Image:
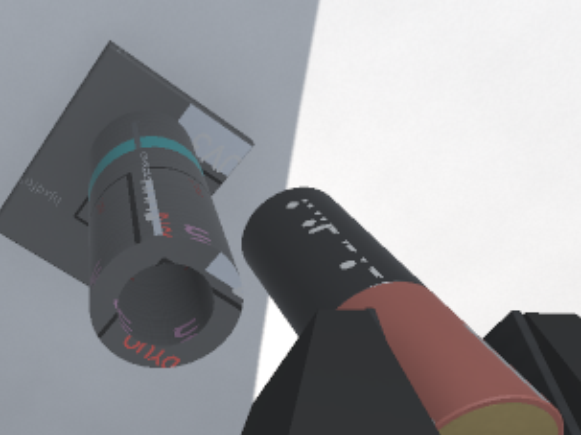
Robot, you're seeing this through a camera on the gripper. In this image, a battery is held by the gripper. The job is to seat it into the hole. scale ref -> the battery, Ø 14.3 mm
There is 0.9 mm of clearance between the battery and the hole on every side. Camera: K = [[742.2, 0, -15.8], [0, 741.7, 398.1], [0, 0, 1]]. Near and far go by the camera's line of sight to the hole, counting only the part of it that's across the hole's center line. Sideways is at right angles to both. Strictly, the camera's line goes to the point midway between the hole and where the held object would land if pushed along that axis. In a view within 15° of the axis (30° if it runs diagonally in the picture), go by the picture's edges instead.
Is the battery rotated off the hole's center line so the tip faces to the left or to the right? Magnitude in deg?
7° left
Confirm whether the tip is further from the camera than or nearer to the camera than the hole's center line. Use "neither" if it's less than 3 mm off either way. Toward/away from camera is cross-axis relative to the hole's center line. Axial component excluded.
Nearer
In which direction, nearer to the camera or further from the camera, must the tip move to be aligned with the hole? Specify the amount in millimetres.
9.1 mm further
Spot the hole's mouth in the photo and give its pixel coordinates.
(165,306)
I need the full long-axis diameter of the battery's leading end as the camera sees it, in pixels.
107
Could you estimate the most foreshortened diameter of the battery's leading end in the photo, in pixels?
81
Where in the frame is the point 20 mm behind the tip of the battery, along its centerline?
(347,300)
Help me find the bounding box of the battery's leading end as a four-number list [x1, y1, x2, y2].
[240, 186, 339, 276]
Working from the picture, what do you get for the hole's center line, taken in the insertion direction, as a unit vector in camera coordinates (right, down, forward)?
[0.11, -0.60, 0.79]
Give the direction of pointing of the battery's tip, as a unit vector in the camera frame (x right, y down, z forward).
[-0.03, -0.60, 0.80]
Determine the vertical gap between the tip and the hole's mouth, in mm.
6.9
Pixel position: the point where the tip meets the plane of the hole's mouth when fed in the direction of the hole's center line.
(279,214)
